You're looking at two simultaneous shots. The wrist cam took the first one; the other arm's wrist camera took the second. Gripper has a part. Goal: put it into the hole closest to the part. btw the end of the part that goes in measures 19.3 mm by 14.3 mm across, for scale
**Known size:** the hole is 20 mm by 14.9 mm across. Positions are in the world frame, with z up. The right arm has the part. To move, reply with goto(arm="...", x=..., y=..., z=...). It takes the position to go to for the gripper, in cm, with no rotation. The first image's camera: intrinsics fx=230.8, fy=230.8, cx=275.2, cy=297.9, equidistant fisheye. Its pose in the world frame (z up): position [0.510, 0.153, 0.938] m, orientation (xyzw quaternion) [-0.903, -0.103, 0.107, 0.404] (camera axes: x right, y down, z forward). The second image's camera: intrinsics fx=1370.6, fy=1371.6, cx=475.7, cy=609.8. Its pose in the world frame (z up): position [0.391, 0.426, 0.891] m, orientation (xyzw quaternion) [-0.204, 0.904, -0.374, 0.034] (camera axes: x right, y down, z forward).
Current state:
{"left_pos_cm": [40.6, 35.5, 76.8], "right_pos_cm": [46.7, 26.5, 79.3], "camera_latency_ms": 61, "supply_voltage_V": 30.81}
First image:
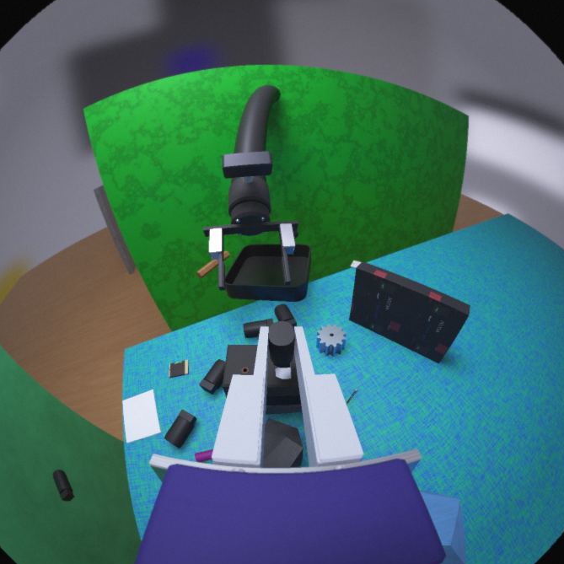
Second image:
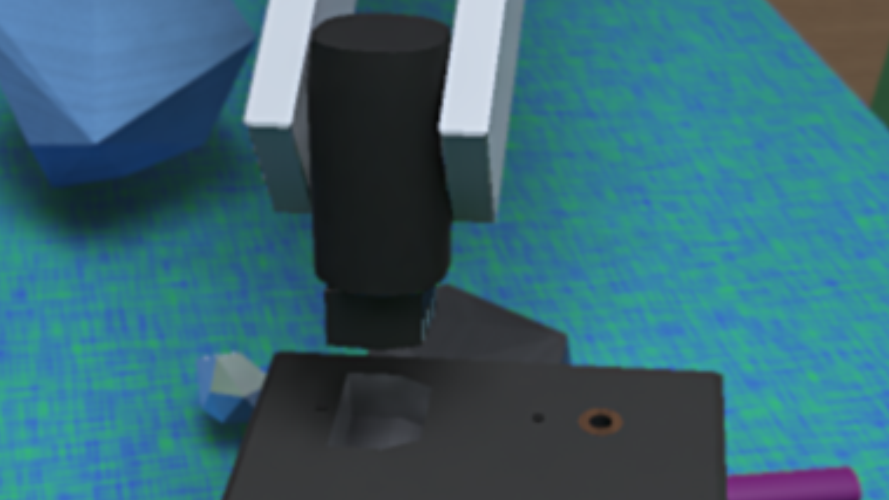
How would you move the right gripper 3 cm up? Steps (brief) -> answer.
Now at [46.7, 26.5, 79.3]
Move by [0.0, 0.0, 3.0]
x: 46.7 + 0.0 = 46.7
y: 26.5 + 0.0 = 26.5
z: 79.3 + 3.0 = 82.3
Answer: goto(arm="right", x=46.7, y=26.5, z=82.3)
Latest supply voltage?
30.81 V
